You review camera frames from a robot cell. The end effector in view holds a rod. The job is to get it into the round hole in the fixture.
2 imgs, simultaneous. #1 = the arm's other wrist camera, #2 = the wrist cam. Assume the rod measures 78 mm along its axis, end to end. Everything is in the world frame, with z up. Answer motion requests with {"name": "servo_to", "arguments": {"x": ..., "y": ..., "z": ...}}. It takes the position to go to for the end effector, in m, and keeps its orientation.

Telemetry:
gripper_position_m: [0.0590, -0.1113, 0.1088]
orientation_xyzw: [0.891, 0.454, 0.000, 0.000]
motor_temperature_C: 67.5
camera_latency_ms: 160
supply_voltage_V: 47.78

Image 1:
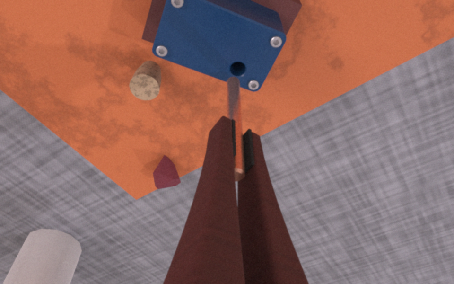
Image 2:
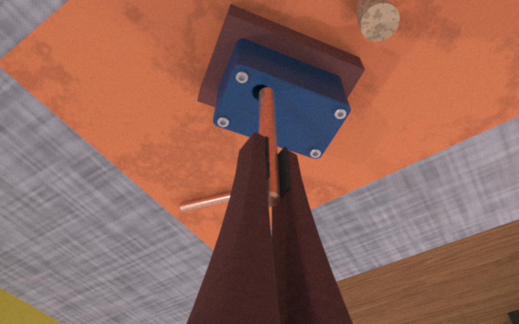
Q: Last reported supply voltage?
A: 47.78 V
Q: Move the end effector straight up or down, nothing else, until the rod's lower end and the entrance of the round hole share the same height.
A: {"name": "servo_to", "arguments": {"x": 0.0590, "y": -0.1113, "z": 0.1016}}
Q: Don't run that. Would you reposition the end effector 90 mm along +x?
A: {"name": "servo_to", "arguments": {"x": 0.1490, "y": -0.1113, "z": 0.1088}}
